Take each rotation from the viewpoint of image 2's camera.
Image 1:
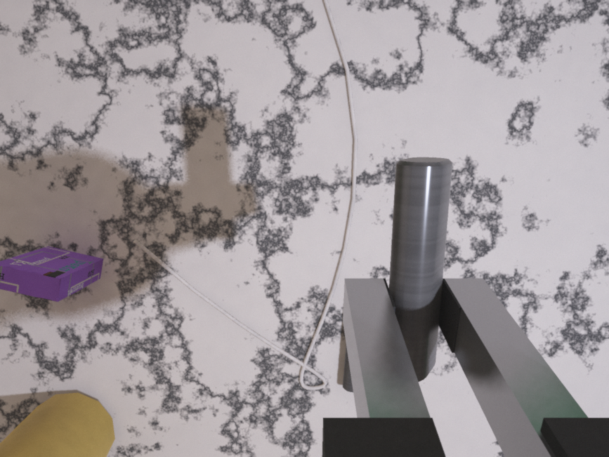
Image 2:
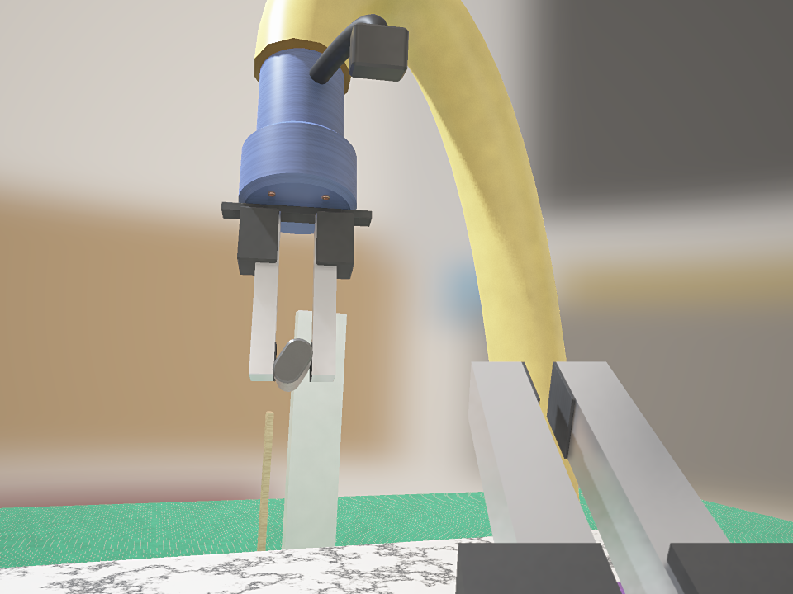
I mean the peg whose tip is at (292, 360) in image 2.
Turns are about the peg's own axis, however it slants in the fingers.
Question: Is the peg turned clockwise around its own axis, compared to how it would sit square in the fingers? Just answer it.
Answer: Yes

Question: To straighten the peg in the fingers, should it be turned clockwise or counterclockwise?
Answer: Counterclockwise
